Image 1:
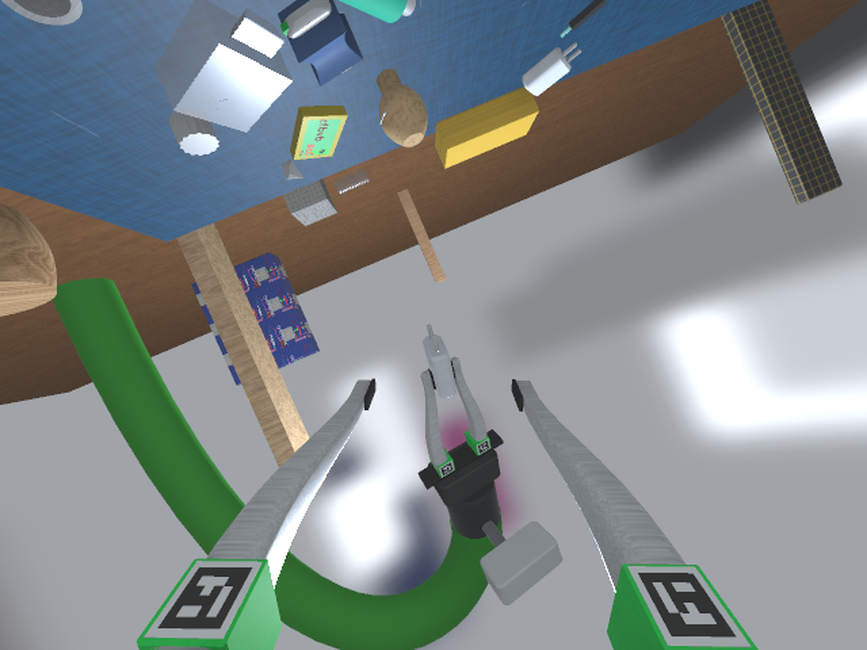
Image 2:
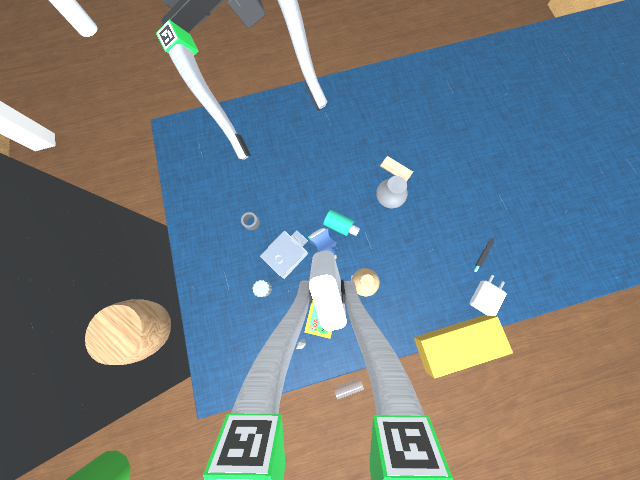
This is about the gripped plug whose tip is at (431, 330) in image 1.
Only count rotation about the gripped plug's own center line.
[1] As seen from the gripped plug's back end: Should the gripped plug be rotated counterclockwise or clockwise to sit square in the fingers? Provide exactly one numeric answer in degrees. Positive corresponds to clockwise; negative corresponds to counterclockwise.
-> 14

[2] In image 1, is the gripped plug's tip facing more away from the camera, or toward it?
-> Toward

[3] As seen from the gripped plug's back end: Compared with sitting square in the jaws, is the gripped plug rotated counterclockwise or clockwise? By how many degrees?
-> Counterclockwise, 14°

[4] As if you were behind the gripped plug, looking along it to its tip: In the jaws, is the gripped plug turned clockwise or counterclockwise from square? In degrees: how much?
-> Counterclockwise, 14°
